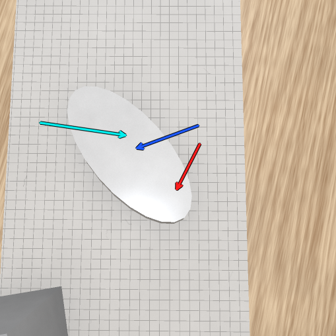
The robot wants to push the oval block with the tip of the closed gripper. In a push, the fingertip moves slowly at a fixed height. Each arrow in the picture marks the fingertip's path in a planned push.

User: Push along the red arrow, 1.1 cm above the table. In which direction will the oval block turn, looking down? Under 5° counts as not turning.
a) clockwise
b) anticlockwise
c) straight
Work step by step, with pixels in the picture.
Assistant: The push goes from (199, 144) to (176, 189).
In the picture, it goes mostly down.
The center of mass is at (128, 154).
The push's line passes right of the center of mass.
Pushing down, right of the center of mass, turns it clockwise.
Answer: a
